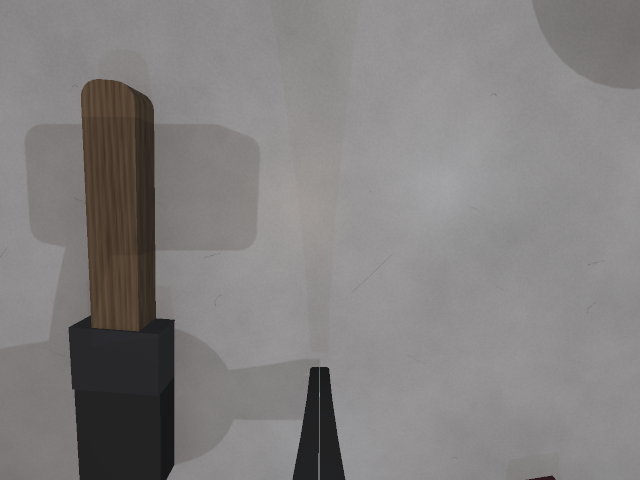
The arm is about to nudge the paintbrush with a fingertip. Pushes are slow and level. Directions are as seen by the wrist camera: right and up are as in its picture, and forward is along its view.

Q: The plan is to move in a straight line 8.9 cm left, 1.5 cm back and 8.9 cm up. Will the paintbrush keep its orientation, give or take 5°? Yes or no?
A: No

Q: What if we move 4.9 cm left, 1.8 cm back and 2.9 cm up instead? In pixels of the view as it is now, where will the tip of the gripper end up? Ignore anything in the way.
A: (180, 310)

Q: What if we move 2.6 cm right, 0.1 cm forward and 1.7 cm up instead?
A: (383, 330)

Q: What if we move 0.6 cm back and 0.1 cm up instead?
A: (319, 375)
